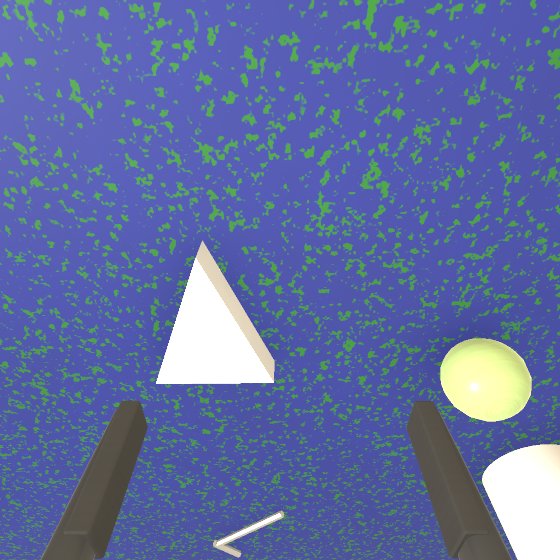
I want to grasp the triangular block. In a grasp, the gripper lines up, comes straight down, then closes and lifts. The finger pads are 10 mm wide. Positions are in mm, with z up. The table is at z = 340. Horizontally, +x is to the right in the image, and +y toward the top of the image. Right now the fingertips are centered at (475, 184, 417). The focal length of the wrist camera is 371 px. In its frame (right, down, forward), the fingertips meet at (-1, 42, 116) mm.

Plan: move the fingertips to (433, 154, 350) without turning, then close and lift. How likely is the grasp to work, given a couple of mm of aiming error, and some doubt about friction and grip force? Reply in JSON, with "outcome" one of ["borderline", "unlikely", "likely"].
{"outcome": "likely"}
